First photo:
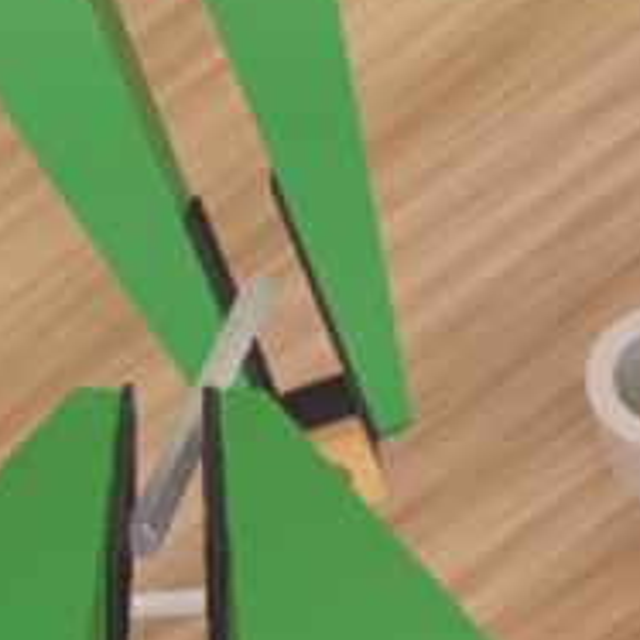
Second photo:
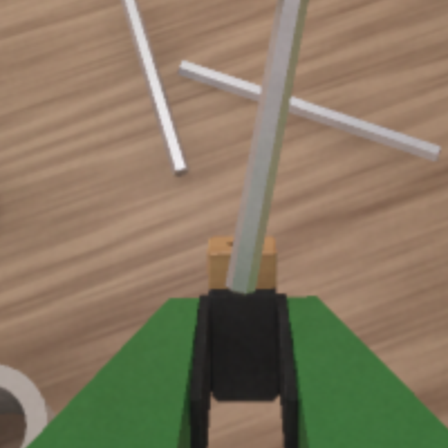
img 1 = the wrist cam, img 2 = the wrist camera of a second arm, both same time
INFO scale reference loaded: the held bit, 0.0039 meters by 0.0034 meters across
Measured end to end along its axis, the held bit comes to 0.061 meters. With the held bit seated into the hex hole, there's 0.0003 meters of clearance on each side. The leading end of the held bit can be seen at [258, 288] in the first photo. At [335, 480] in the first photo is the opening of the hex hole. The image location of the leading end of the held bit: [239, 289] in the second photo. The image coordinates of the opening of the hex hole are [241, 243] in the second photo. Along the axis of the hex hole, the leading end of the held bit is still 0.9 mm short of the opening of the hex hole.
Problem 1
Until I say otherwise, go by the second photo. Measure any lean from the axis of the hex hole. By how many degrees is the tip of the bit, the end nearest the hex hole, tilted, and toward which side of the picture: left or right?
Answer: 12° to the left

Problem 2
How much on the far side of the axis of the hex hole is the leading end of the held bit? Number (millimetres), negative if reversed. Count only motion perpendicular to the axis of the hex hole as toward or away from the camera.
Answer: -27.3

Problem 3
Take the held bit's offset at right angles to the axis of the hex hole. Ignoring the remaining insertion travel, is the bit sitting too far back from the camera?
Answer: No.
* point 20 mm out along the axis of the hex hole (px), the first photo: [345, 554]
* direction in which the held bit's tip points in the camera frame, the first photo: [0.29, -0.24, 0.93]
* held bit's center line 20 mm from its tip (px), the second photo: [267, 140]
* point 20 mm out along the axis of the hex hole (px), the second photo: [238, 115]
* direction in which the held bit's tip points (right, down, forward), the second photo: [-0.17, 0.98, 0.11]
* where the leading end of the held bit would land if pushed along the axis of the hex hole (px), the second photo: [240, 296]
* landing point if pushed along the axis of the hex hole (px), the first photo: [258, 286]
